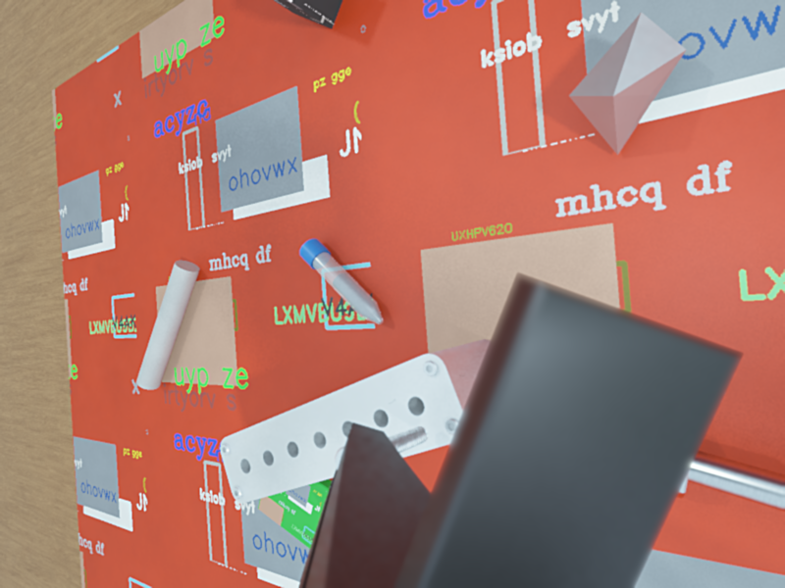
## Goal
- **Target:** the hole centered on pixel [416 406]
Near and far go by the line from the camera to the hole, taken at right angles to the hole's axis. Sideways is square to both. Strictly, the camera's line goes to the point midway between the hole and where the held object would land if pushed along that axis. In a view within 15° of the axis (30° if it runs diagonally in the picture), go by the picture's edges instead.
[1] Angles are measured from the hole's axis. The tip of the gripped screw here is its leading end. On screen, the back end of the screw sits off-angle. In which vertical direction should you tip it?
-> Down
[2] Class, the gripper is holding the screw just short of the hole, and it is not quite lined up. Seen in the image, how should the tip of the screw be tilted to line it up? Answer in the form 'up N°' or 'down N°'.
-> up 4°
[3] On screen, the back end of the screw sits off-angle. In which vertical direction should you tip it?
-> Down
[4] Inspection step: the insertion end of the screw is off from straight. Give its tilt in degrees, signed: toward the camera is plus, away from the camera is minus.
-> -4°
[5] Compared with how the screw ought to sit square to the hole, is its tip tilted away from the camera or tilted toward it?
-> Away from the camera
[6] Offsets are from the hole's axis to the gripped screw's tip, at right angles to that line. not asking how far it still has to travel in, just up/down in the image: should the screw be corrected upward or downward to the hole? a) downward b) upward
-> b
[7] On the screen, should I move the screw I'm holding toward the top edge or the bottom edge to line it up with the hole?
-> top
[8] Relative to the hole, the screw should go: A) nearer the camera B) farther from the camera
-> B
